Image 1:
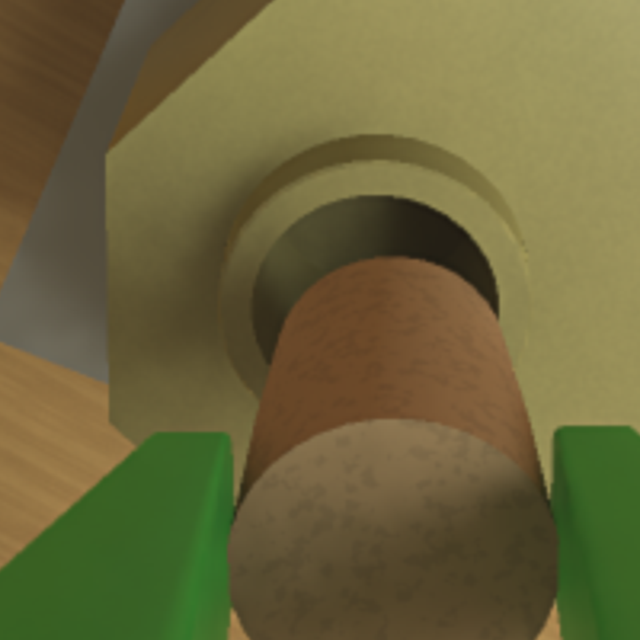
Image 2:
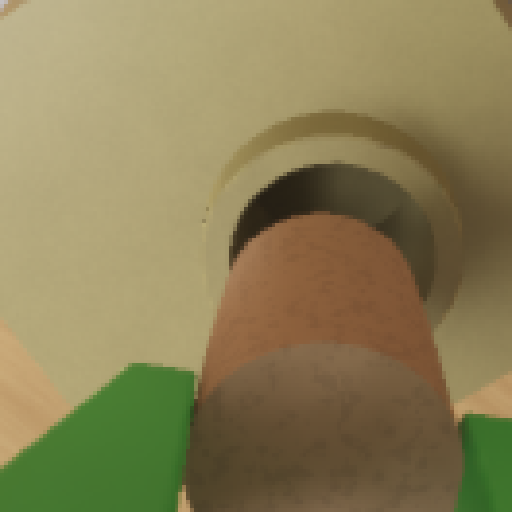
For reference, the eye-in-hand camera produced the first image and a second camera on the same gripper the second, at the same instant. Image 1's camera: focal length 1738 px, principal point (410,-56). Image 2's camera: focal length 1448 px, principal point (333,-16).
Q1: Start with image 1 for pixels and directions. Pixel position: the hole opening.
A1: (375,310)

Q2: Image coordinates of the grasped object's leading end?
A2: (391,362)

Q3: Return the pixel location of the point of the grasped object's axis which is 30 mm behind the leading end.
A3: (393,558)

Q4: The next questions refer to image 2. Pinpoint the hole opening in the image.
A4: (332,260)

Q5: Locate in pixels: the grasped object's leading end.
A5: (320,303)

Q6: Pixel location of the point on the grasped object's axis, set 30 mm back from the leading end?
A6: (323,462)

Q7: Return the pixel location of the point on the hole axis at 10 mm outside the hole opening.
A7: (333,301)

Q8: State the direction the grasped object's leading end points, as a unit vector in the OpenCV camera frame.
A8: [-0.02, -0.27, 0.96]

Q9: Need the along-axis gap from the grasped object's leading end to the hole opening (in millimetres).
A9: 11 mm

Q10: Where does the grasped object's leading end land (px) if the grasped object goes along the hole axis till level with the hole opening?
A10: (320,258)

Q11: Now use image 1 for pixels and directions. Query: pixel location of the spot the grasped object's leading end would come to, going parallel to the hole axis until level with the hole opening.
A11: (390,309)

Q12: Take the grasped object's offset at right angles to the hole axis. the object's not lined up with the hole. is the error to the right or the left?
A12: to the right

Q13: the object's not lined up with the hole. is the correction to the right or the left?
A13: to the left

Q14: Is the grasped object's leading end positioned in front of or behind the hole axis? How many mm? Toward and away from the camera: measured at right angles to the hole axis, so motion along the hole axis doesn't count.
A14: 0 mm

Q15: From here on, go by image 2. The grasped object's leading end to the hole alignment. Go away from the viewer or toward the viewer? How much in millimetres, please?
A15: 0 mm
